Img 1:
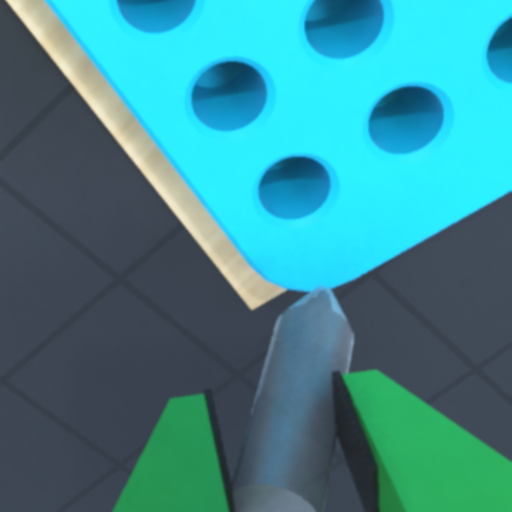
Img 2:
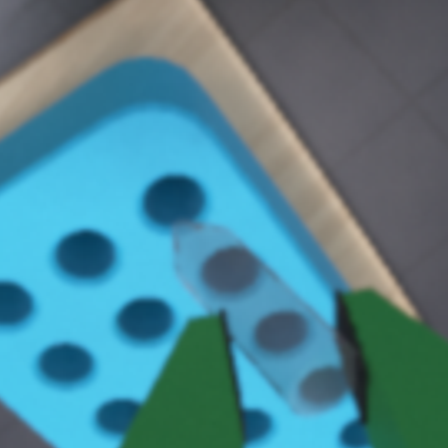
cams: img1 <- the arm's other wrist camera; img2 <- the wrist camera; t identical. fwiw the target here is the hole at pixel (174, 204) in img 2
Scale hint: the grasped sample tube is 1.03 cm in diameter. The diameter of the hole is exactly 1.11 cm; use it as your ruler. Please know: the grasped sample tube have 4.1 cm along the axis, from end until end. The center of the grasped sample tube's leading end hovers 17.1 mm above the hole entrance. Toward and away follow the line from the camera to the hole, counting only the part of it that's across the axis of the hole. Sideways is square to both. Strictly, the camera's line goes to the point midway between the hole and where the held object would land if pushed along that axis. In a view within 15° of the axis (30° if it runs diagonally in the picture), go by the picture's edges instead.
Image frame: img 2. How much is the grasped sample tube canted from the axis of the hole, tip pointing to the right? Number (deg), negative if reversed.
-21

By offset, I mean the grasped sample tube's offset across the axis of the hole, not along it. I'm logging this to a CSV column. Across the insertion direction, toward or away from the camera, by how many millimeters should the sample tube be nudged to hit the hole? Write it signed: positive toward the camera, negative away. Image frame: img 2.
-7

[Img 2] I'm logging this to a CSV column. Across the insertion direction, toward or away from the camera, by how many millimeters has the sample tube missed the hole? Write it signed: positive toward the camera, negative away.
7

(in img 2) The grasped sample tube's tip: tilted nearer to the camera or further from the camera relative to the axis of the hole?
further

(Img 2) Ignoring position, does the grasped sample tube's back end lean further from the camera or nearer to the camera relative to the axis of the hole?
nearer
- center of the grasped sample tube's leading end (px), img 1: (323, 293)
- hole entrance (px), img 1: (295, 191)
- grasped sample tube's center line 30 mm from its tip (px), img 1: (288, 447)
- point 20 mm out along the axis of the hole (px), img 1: (327, 262)
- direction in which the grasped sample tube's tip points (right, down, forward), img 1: [0.35, -0.54, 0.77]
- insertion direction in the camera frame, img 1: [0.00, -0.49, 0.87]
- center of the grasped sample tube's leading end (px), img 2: (179, 228)
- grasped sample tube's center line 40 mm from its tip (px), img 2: (323, 380)
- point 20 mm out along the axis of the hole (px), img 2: (185, 276)
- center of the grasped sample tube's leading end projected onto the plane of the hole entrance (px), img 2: (170, 169)
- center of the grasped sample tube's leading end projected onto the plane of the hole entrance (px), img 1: (297, 231)
